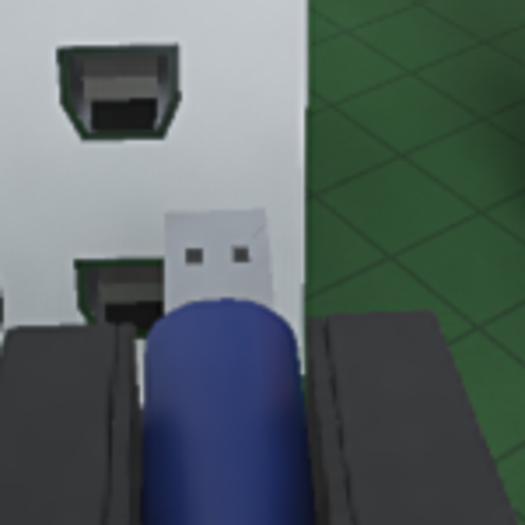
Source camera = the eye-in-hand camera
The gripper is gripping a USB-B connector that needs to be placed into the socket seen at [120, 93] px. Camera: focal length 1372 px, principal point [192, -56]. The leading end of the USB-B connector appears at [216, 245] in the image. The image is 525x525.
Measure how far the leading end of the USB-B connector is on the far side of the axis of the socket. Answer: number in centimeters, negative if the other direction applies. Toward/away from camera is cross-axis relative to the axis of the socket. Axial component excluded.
+0.6
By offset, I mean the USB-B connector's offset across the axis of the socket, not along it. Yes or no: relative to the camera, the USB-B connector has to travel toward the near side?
Yes
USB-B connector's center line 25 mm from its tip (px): [227, 496]
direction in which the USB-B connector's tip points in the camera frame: [-0.01, -0.45, 0.89]
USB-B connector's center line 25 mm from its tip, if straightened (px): [227, 496]
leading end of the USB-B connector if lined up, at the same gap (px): [114, 178]
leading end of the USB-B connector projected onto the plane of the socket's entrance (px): [213, 156]
